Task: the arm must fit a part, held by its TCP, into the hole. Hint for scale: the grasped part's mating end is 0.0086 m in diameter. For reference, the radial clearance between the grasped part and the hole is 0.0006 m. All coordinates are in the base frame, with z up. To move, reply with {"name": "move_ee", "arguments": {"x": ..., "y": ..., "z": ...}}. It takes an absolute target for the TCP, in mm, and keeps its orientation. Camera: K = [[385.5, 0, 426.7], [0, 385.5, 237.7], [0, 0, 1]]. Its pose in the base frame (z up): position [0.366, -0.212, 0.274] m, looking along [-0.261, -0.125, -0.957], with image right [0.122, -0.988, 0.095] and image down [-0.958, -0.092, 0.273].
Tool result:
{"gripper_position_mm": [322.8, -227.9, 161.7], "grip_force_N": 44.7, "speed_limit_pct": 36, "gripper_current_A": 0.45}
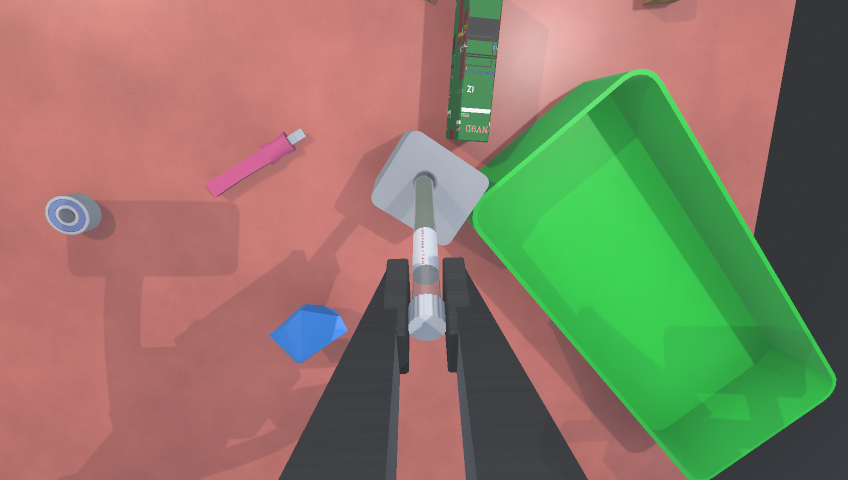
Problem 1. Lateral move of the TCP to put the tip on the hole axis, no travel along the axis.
{"name": "move_ee", "arguments": {"x": 322.5, "y": -229.1, "z": 161.7}}

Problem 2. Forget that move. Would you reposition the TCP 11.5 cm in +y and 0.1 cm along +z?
{"name": "move_ee", "arguments": {"x": 322.8, "y": -112.9, "z": 162.7}}
